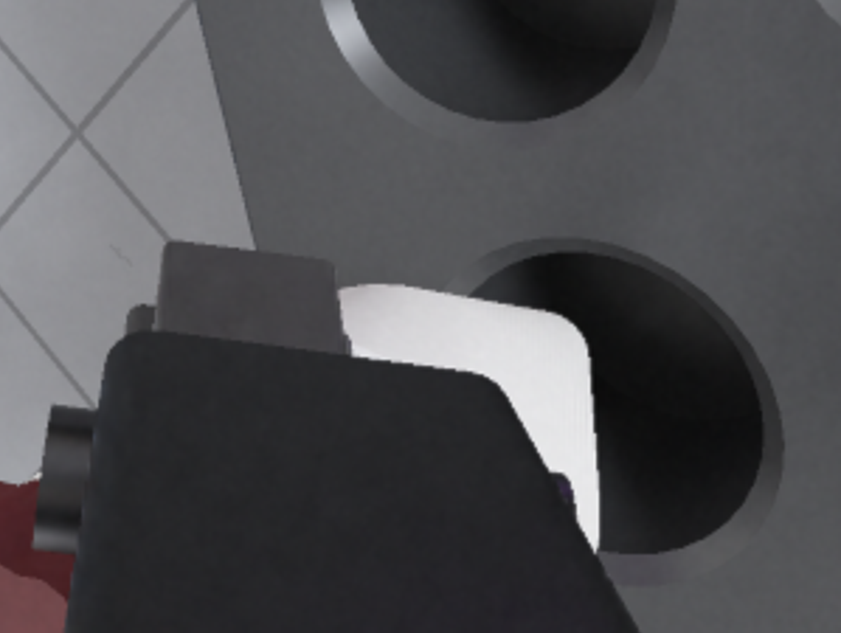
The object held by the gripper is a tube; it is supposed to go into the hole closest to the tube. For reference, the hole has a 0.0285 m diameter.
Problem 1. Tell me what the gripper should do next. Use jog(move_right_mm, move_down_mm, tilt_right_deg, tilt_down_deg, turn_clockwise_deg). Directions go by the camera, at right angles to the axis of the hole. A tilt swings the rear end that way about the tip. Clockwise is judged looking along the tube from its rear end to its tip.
jog(1.7, 8.5, 4, 1, 0)
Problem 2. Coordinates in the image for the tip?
(548, 350)
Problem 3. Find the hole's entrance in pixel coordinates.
(588, 413)
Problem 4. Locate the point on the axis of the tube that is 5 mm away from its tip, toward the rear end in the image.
(524, 371)
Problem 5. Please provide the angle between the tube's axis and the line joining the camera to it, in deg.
31°
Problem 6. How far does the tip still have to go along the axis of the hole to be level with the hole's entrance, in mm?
7.3 mm
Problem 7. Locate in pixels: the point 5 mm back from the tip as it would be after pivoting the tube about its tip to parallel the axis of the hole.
(528, 373)
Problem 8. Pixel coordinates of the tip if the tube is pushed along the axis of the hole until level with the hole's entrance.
(575, 320)
